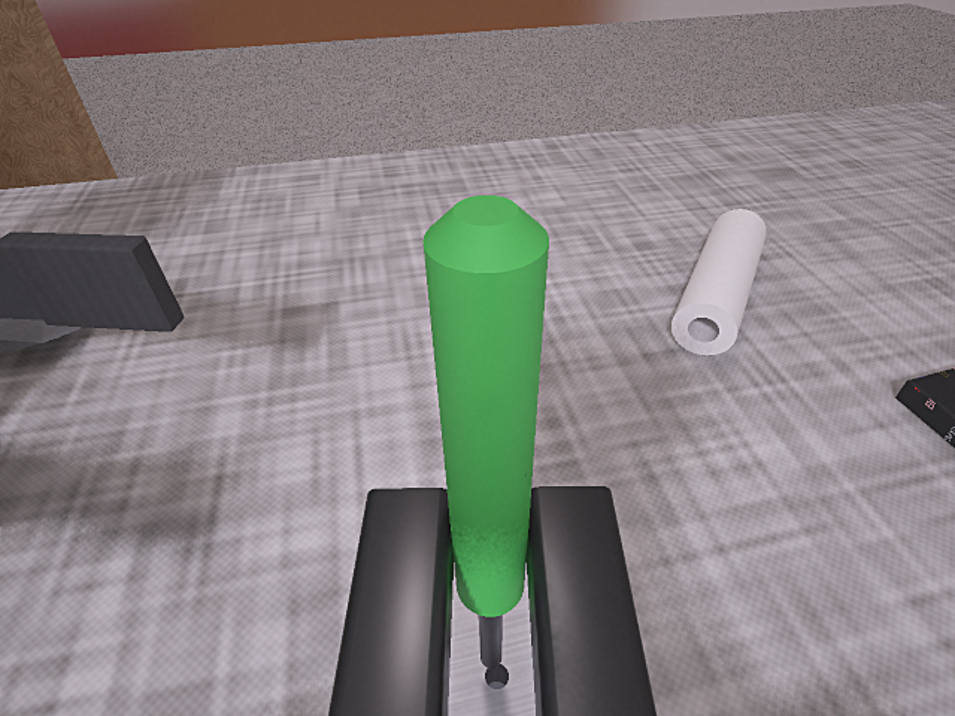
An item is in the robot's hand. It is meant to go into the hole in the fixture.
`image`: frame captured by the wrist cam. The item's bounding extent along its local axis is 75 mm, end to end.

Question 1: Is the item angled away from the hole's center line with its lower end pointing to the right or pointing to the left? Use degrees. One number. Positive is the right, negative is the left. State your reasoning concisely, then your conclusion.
Lower end at [491, 669]
50 mm back along its center line: [488, 461]
If it were straight, that would be at [488, 461]
The difference has a component of 0.0 px to the left
At about 10.91 px/mm, that's 0.0 / 10.91 = 0.0 mm
Its rear end leans asin(0.0 / 50) = 0° that way
=> 0
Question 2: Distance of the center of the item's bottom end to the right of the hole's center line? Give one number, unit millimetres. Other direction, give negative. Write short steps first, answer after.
Lower end at [491, 669], hole at [496, 676]
Gap along the axis ≈ 0.5 mm
Pushed straight in, it lands at [491, 670]
Its miss has a component of 5.5 px to the left
Scale that way ≈ 6.63 px/mm
Offset = 5.5 / 6.63 = 0.8 mm
=> -0.8
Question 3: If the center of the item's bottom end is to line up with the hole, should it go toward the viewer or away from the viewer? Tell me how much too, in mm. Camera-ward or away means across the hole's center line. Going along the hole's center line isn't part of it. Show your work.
Lower end at [491, 669], hole at [496, 676]
Gap along the axis ≈ 0.5 mm
Pushed straight in, it lands at [491, 670]
Its miss has a component of 5.7 px away from the viewer
Scale that way ≈ 7.14 px/mm
Offset = 5.7 / 7.14 = 0.8 mm
=> Toward, 0.8 mm
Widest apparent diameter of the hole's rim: 26 px
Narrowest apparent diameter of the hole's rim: 24 px
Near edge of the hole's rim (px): [496, 689]
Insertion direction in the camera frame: [0.01, 0.74, 0.67]
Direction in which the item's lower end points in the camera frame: [0.01, 0.74, 0.67]
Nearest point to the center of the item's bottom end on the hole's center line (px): [496, 674]
